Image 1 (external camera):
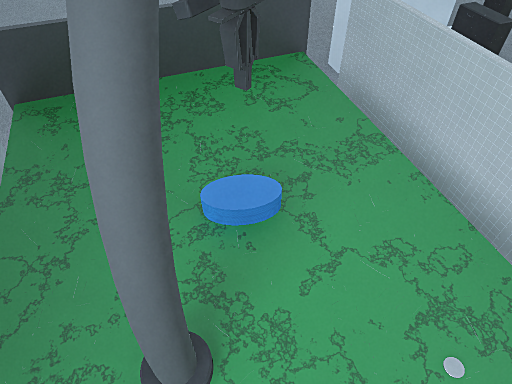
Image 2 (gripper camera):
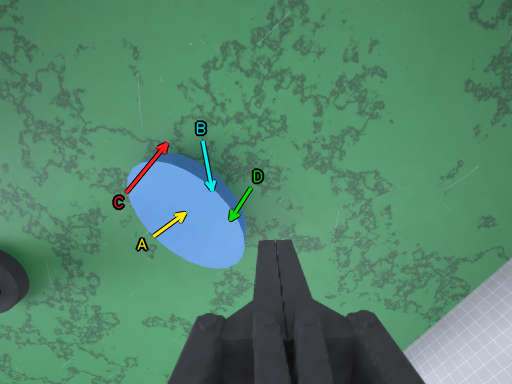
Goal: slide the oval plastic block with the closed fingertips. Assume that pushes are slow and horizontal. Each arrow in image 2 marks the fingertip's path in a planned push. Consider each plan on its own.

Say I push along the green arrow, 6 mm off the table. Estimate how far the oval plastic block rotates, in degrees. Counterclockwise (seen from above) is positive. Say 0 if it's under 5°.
-23

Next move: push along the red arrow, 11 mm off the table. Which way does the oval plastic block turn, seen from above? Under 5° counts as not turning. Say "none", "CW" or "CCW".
CW
